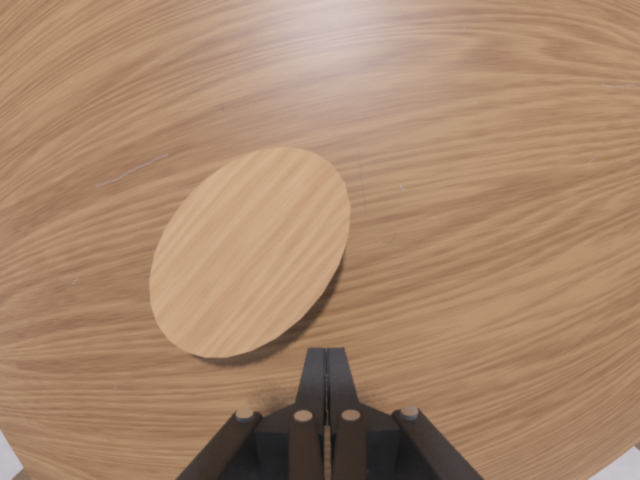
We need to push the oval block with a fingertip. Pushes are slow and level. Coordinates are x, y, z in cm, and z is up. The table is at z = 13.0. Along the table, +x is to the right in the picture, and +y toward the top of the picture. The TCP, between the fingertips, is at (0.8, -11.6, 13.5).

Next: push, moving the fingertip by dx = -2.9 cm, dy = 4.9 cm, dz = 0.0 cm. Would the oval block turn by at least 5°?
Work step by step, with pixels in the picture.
The push goes from (326, 371) to (248, 250).
In the picture, it goes mostly up.
The center of mass is at (246, 255).
The push's line passes through the center of mass.
Pushing up, through the center of mass, slides it with almost no turn.
Answer: No.
